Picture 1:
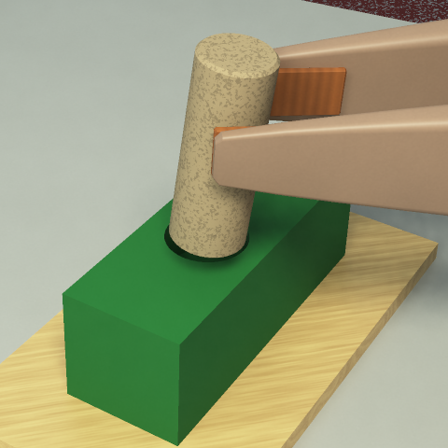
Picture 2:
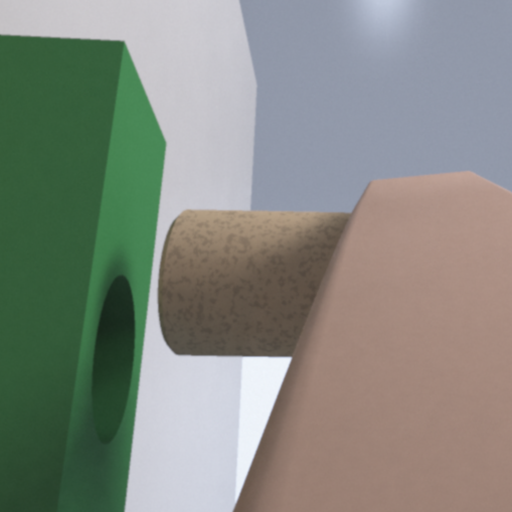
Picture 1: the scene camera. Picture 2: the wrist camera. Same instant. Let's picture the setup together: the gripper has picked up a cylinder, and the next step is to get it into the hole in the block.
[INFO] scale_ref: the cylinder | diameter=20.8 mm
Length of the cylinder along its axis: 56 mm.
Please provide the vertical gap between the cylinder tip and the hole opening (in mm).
8.8 mm

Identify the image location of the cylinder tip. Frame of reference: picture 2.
(178, 281)

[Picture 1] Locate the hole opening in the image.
(206, 236)

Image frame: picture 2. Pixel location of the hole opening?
(115, 357)

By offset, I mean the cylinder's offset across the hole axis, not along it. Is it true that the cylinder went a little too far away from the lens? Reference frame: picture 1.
No

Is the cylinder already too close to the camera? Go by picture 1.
Yes

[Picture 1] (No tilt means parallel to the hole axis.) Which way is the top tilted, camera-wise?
Toward the camera.

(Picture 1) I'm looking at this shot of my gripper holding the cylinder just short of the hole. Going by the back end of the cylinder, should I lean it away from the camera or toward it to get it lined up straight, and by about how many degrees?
Away from the camera, 2°

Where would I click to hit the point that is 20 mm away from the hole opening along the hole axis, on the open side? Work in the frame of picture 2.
(255, 358)

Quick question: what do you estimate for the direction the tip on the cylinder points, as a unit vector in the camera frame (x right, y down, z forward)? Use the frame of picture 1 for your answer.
[-0.15, 0.81, 0.56]

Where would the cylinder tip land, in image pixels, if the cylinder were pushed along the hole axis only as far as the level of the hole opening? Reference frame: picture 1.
(206, 261)

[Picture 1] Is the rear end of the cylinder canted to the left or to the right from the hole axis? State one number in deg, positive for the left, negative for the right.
-6

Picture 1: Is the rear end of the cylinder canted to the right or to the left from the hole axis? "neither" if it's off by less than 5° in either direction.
right

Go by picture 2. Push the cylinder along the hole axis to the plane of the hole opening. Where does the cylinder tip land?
(115, 280)

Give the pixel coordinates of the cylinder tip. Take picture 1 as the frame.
(207, 235)
